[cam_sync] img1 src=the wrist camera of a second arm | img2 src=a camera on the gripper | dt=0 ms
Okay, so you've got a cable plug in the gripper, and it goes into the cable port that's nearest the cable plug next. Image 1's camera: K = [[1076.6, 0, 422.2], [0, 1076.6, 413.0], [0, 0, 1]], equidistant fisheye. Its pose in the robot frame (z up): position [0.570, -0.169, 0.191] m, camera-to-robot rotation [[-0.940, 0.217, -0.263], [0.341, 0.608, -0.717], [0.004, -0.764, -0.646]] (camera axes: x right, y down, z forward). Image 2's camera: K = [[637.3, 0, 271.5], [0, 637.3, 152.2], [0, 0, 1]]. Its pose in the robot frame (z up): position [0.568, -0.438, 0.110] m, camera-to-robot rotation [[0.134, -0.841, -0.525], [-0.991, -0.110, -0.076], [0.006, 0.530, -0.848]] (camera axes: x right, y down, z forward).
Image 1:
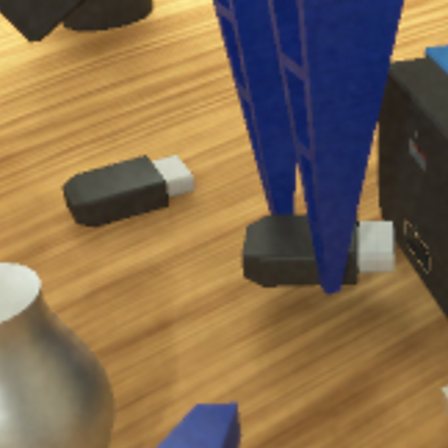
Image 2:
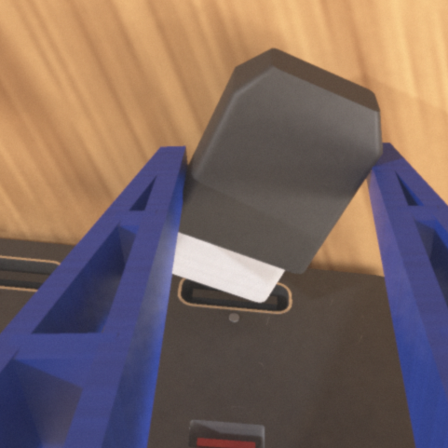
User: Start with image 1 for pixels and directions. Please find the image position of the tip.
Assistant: (393, 246)

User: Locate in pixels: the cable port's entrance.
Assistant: (416, 246)

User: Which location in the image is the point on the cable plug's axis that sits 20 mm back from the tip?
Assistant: (329, 248)

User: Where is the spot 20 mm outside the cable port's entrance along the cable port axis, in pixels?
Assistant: (356, 257)

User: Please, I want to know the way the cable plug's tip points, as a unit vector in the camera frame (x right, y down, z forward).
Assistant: [1.00, -0.03, 0.03]

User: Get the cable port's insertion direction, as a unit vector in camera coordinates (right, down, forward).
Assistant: [0.94, -0.22, 0.26]

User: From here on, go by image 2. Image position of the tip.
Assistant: (215, 274)

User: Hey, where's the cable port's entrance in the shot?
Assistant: (235, 293)

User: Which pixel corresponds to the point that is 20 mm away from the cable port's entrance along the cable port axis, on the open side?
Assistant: (246, 218)

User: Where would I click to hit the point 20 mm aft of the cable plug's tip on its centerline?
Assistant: (258, 198)

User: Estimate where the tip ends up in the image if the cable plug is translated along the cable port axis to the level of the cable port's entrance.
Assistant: (211, 308)

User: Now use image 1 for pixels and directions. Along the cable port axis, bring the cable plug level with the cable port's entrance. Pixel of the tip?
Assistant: (421, 240)

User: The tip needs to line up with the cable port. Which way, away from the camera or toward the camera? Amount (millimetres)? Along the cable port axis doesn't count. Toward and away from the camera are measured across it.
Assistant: 6.5 mm away

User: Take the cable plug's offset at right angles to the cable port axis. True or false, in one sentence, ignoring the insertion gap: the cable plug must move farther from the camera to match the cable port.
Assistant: True, it must move farther from the camera.

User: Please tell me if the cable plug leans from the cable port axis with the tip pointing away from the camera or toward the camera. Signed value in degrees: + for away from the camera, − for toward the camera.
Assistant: -15

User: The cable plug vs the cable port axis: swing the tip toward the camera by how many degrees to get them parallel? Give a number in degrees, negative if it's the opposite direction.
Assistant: -15

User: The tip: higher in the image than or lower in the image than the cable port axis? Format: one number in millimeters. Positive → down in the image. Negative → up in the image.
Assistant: -1.4

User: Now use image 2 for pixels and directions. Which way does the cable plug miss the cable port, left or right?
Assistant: left
